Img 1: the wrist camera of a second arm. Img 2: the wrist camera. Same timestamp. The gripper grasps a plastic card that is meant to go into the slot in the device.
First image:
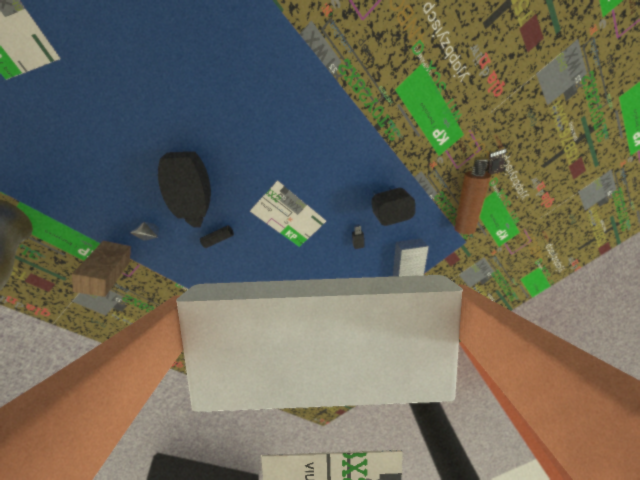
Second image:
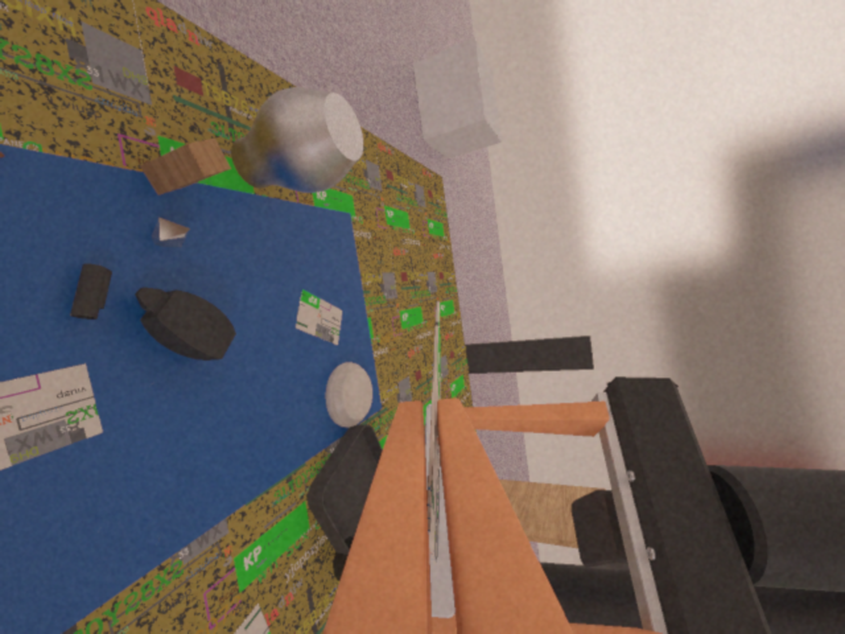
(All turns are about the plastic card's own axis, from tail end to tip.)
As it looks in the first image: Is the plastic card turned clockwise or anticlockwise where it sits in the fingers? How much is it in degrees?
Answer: 6° anticlockwise
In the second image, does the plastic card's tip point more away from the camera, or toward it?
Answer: Away
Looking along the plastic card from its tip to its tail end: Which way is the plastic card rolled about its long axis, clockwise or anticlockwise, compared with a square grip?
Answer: Anticlockwise
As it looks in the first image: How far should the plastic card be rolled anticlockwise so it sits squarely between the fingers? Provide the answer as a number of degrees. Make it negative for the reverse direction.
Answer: -6
